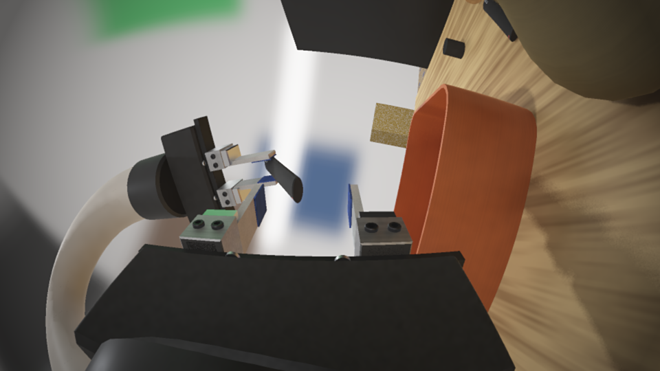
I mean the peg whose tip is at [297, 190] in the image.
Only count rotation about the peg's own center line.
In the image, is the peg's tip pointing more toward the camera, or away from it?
Toward
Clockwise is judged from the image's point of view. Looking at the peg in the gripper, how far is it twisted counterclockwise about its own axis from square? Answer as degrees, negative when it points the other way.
-12
